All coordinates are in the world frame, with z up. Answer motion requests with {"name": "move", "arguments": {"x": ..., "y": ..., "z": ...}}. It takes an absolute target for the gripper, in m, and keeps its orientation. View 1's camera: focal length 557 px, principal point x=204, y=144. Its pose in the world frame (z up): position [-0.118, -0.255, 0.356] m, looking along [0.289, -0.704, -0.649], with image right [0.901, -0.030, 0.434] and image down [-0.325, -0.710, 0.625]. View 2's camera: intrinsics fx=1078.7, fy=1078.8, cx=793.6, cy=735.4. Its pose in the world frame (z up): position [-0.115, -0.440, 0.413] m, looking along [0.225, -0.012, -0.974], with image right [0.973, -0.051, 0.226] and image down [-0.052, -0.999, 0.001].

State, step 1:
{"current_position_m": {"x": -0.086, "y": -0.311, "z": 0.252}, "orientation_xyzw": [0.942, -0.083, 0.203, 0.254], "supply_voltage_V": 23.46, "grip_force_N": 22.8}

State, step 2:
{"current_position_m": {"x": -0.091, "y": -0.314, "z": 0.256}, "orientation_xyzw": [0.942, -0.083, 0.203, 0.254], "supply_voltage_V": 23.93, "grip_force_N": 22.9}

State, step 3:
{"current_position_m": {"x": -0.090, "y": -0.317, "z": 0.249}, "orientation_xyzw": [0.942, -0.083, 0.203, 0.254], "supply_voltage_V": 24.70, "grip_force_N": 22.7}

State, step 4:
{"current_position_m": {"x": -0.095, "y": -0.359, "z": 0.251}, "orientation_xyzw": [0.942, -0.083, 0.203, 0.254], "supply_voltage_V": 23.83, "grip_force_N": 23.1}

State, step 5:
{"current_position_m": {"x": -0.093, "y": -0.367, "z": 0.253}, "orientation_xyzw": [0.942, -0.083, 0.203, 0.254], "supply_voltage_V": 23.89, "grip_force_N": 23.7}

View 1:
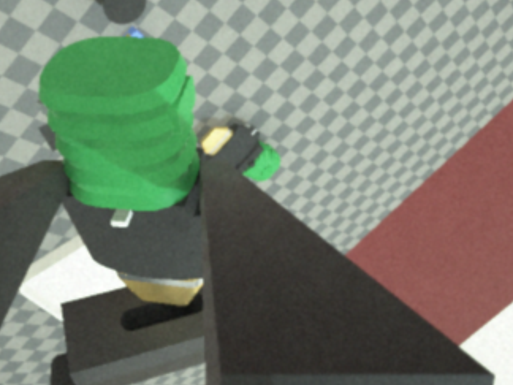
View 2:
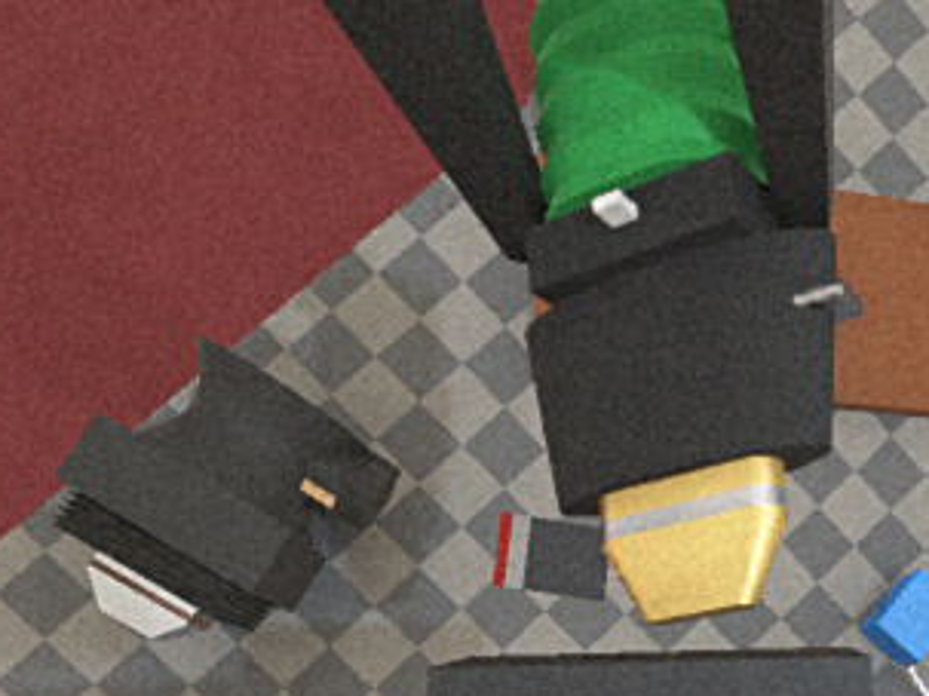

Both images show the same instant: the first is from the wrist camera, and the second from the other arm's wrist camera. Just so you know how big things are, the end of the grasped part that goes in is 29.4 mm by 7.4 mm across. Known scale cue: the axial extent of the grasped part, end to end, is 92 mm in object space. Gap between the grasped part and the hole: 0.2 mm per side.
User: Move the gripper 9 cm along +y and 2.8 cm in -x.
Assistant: {"name": "move", "arguments": {"x": -0.121, "y": -0.277, "z": 0.253}}
